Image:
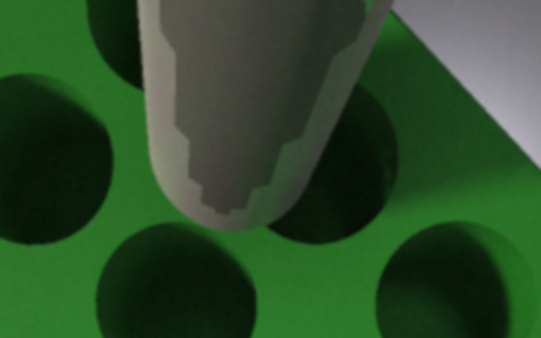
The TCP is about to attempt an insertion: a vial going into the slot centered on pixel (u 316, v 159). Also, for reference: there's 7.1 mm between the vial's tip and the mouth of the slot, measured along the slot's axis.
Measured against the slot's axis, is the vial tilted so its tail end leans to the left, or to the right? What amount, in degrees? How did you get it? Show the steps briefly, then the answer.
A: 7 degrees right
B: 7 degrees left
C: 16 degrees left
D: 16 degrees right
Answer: Tip at (231, 150)
30 mm back along its center line: (245, 75)
If it were straight, that would be at (217, 89)
The difference has a component of 27.9 px to the right
At about 7.67 px/mm, that's 27.9 / 7.67 = 3.6 mm
Its tail end leans asin(3.6 / 30) = 7° that way, so its tip points to the left
So: A
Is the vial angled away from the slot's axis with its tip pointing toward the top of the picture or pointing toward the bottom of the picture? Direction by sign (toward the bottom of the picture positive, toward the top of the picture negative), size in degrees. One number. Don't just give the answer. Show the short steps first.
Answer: Tip at (231, 150)
30 mm back along its center line: (245, 75)
If it were straight, that would be at (217, 89)
The difference has a component of 14.4 px toward the top of the picture
At about 8.08 px/mm, that's 14.4 / 8.08 = 1.8 mm
Its tail end leans asin(1.8 / 30) = 3° that way, so its tip points toward the bottom of the picture
So: 3
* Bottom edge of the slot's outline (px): (316, 244)
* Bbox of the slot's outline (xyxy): [234, 72, 398, 244]
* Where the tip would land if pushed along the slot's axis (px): (234, 161)
